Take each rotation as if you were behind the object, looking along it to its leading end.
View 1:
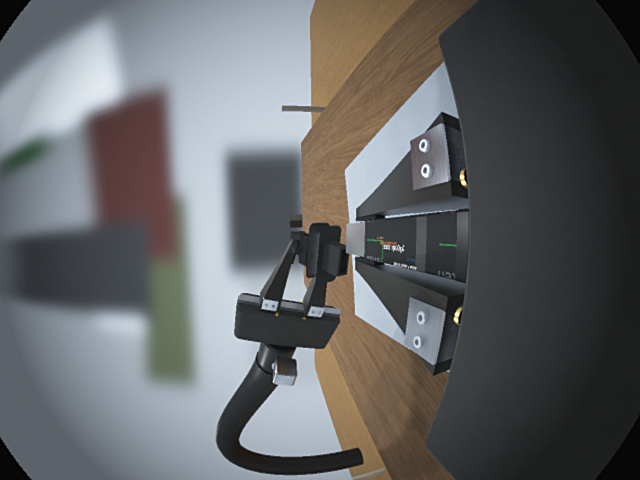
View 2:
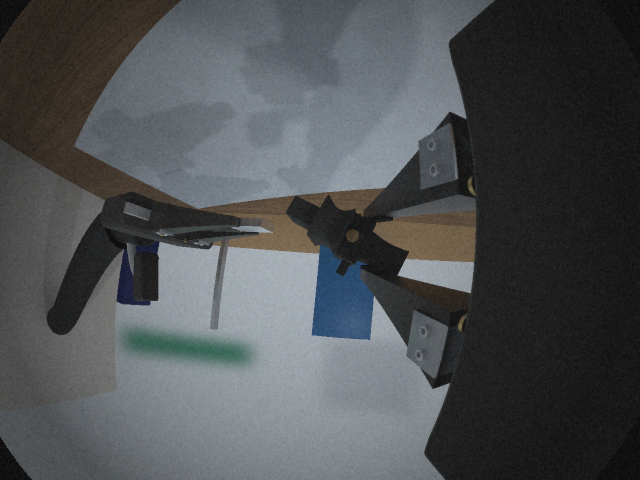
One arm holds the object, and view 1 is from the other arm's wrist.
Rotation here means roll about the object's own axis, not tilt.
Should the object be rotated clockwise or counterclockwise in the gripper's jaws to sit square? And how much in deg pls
Counterclockwise, 11 degrees
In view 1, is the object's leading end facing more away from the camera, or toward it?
Toward
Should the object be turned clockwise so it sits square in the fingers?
No
